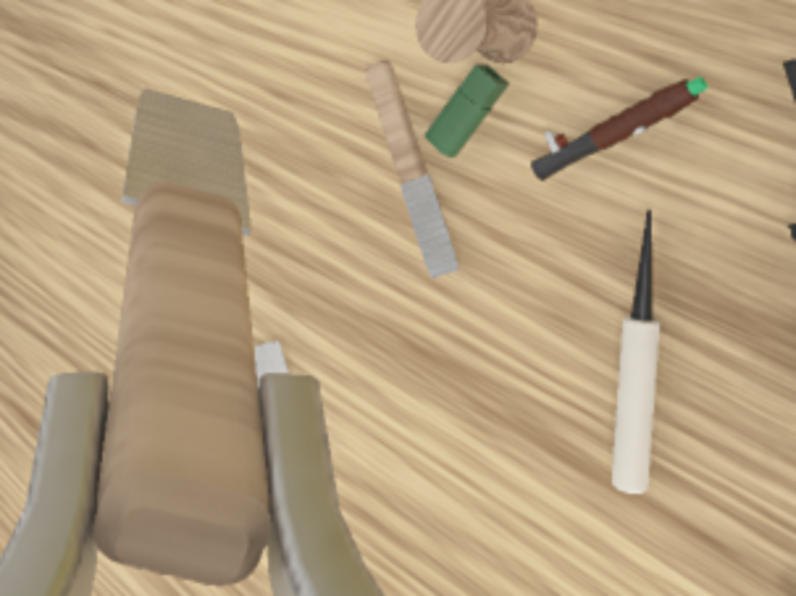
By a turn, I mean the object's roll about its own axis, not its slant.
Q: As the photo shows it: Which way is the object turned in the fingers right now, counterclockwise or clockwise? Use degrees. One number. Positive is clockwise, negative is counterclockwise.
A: +16
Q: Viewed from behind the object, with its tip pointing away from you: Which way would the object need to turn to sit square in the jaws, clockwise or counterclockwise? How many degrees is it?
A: counterclockwise, 16 deg
